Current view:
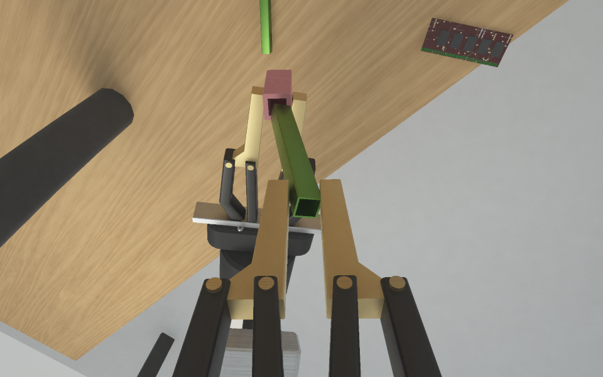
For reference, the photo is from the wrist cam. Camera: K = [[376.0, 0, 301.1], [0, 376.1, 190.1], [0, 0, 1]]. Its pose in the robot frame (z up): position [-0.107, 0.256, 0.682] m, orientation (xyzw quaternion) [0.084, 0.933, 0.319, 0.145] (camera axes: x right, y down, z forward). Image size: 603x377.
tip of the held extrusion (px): [280, 112]
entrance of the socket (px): [277, 107]
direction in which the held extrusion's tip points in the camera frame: [-0.17, -0.60, 0.78]
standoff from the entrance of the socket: 1.1 mm
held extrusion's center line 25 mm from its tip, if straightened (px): [278, 134]
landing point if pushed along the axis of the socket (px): [280, 111]
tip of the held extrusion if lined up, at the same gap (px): [277, 108]
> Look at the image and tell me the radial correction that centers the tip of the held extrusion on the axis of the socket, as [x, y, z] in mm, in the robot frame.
[0.9, -3.1, 0.3]
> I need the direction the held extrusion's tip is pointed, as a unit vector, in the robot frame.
[0.37, -0.06, -0.93]
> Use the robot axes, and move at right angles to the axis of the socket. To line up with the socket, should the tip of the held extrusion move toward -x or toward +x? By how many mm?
0.9 mm +x
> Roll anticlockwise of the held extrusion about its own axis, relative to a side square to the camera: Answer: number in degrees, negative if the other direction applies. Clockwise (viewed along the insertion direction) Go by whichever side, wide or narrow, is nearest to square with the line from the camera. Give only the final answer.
-26
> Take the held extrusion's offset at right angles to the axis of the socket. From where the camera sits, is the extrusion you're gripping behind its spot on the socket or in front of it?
Behind
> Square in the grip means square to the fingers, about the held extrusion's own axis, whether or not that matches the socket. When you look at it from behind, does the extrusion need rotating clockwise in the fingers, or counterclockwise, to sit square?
counterclockwise
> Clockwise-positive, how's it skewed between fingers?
+14°
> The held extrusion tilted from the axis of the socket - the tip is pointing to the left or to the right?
left
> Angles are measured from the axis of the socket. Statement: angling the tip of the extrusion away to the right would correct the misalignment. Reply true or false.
true
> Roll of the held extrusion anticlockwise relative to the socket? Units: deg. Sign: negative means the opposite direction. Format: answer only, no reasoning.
-14
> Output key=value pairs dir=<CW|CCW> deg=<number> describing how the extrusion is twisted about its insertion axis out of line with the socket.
dir=CW deg=14
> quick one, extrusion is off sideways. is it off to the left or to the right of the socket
to the right
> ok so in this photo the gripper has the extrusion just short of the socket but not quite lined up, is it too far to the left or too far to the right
too far to the right
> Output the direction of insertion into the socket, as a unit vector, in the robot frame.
[0.23, -0.03, -0.97]
